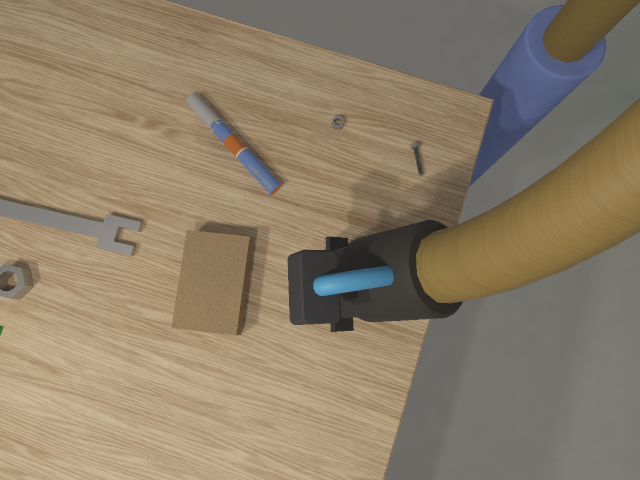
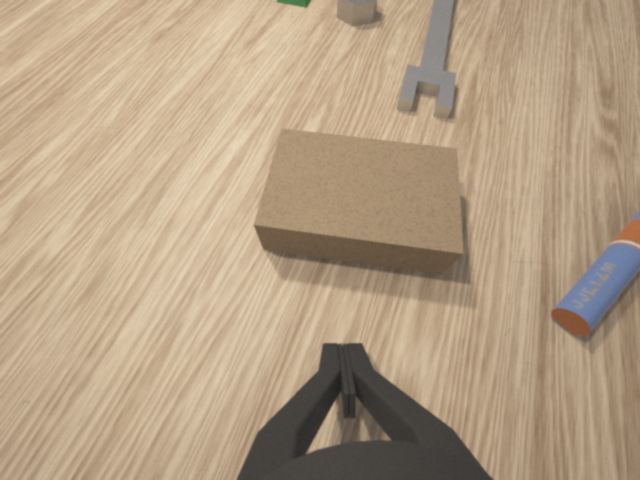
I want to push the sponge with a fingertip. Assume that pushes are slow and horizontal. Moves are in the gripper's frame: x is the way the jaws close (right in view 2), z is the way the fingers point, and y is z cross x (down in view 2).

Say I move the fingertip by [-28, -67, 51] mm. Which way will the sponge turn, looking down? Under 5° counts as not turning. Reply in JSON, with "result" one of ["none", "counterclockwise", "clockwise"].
{"result": "clockwise"}
